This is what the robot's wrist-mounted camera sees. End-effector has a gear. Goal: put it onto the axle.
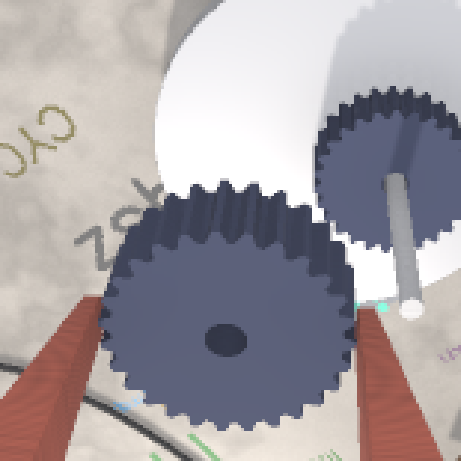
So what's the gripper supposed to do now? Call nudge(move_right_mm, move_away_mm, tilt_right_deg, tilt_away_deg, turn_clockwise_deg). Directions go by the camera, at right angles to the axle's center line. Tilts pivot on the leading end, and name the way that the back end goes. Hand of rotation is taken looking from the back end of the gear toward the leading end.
nudge(32.3, 23.6, 1, -1, 0)
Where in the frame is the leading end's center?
x=233, y=284
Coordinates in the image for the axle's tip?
x=411, y=309
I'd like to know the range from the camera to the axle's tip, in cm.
19.0 cm
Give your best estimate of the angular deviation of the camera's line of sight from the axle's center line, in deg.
38
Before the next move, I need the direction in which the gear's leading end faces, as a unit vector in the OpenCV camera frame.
[0.06, -0.63, 0.77]
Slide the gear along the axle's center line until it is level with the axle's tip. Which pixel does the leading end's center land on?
x=243, y=211
